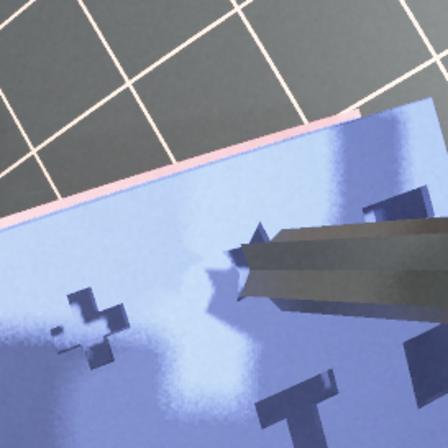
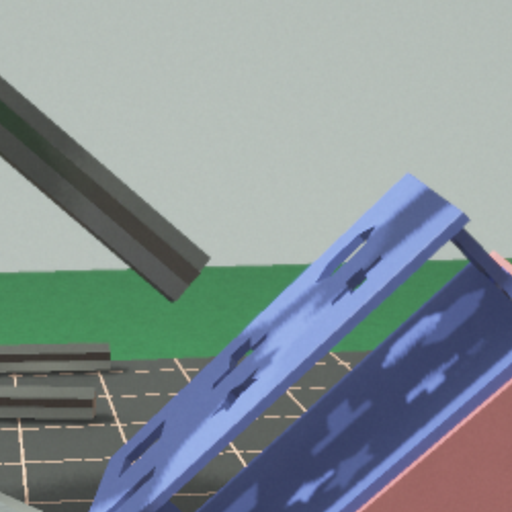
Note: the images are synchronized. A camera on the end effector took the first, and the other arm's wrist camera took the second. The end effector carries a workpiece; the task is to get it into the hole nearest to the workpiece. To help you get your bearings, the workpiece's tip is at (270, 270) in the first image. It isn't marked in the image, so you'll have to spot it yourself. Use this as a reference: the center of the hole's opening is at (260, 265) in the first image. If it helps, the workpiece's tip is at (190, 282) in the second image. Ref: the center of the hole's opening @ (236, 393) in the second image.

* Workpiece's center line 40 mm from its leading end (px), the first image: (415, 270)
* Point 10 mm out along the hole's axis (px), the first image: (281, 265)
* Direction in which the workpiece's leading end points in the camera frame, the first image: [-0.39, 0.00, 0.92]
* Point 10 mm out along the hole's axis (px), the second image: (209, 366)
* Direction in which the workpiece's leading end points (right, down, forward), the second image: [0.76, 0.64, 0.11]
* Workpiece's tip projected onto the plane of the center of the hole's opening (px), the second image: (272, 363)
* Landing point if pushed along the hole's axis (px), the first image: (207, 268)

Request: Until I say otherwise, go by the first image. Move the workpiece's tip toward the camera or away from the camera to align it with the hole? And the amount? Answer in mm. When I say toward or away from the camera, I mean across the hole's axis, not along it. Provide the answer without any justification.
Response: Away, 13 mm

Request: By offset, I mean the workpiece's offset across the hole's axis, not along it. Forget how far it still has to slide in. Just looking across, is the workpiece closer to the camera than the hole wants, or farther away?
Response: closer

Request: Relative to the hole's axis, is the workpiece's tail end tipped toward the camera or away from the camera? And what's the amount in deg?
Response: Away, 4°

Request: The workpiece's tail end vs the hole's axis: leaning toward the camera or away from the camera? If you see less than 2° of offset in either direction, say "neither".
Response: Away

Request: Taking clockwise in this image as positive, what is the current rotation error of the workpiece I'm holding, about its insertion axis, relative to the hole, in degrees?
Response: +18°

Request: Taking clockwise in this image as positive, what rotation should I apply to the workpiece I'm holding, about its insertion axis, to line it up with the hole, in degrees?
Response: -18°
